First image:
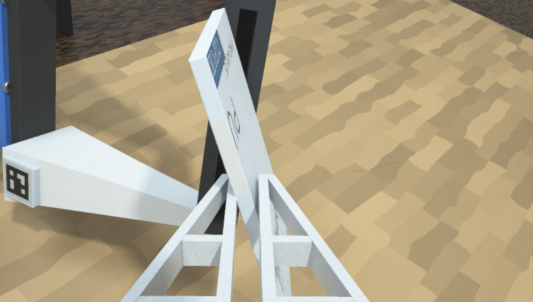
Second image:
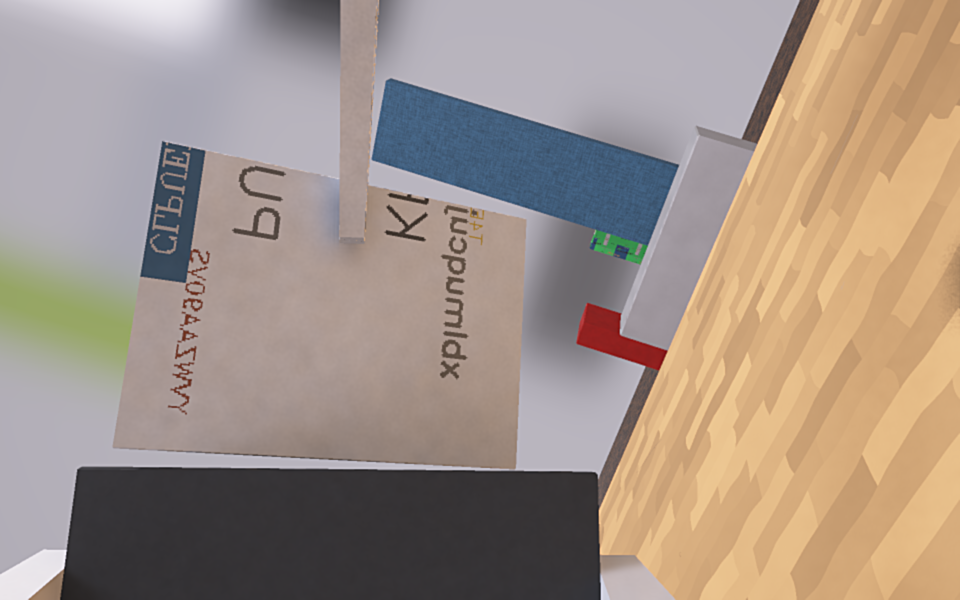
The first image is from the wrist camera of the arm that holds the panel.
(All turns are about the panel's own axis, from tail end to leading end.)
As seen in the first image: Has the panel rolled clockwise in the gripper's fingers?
No
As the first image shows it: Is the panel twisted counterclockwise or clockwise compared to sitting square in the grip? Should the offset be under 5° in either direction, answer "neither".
Counterclockwise
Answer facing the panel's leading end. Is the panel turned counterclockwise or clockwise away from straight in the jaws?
Clockwise
